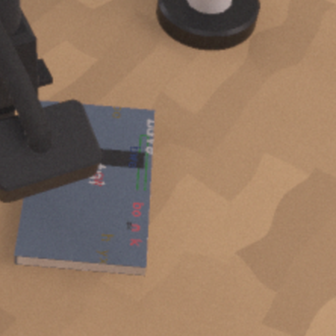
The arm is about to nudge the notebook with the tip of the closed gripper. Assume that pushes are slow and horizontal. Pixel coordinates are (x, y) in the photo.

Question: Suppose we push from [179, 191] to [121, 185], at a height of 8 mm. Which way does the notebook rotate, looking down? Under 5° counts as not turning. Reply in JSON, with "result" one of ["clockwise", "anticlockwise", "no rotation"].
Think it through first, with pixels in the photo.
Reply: In the photo, it goes mostly left.
The center of mass is at [89, 182].
The push's line passes through the center of mass.
Pushing left, through the center of mass, slides it with almost no turn.
Answer: {"result": "no rotation"}
